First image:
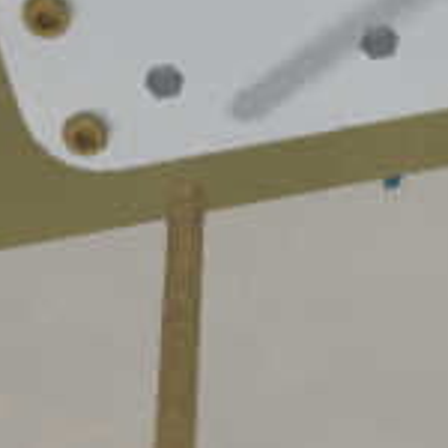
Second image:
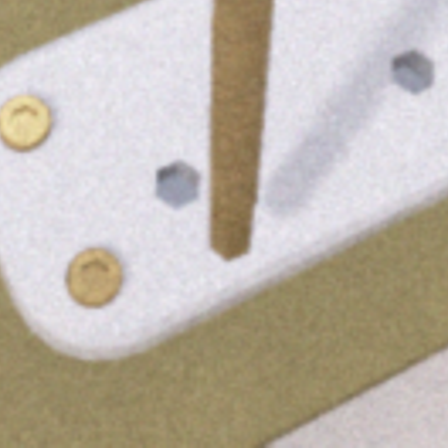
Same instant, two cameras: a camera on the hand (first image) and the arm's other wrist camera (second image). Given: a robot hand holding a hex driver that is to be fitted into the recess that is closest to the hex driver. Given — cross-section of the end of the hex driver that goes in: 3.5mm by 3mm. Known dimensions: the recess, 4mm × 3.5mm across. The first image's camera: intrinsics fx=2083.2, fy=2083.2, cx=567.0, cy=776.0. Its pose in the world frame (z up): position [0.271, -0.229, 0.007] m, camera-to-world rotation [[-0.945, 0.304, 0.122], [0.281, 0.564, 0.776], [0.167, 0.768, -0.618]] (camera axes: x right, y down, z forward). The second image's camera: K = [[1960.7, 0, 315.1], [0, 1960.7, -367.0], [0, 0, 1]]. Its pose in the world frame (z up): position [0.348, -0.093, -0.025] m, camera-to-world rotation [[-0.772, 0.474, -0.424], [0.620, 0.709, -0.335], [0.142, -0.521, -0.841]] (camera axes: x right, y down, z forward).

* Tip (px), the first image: (187, 191)
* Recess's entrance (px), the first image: (164, 81)
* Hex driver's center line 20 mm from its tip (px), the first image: (181, 310)
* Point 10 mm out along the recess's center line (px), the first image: (169, 141)
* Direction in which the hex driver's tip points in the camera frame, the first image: [-0.10, -0.73, 0.68]
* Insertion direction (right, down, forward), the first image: [-0.17, -0.77, 0.62]
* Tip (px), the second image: (230, 239)
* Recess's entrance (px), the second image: (178, 184)
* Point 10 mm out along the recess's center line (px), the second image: (189, 145)
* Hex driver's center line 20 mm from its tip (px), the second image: (235, 146)
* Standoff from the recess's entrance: 8 mm
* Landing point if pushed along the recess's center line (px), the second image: (219, 267)
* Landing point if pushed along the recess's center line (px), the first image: (182, 143)

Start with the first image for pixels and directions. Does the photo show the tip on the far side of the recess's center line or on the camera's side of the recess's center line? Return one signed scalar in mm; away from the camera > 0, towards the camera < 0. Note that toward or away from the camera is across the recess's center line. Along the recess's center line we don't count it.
7

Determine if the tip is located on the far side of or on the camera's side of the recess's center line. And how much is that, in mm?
7 mm to the far side

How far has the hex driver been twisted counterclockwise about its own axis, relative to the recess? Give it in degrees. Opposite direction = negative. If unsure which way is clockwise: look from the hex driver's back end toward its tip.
-6

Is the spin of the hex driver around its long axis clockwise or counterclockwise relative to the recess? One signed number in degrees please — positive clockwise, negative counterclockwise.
6

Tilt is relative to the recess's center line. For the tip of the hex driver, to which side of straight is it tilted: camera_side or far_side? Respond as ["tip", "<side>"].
["tip", "far_side"]

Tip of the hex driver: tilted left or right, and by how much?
Right by 4°

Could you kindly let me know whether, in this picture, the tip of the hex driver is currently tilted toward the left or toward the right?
The tip is tilted toward the right.
